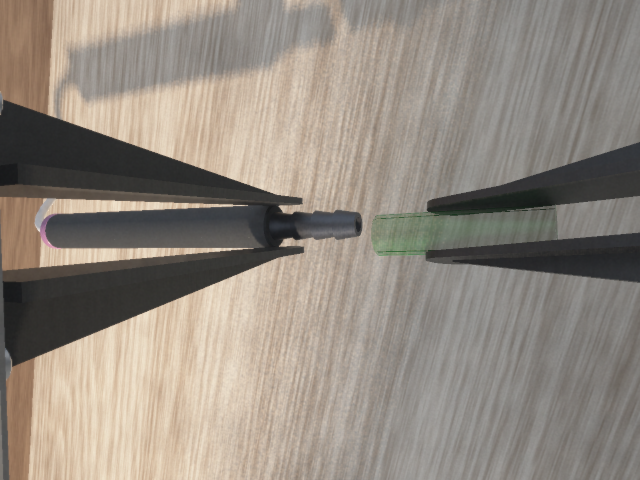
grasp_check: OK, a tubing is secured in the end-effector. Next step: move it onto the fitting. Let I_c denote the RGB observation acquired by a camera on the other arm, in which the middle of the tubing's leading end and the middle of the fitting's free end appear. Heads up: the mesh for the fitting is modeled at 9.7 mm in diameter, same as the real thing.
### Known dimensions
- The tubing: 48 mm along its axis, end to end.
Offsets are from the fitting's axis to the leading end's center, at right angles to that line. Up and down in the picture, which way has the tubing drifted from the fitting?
Down
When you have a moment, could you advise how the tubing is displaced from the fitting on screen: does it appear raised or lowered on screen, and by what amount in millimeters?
Lowered, 3.4 mm
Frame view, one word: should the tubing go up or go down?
up
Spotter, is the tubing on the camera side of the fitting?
Yes
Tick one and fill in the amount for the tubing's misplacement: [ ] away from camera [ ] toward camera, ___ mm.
Toward camera, 4.8 mm
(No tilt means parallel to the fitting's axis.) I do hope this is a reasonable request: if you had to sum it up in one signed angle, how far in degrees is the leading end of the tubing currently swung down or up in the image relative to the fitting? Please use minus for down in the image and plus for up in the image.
-2°
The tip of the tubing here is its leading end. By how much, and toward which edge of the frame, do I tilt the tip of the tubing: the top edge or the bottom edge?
2° toward the top edge
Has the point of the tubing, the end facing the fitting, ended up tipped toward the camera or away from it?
Away from it
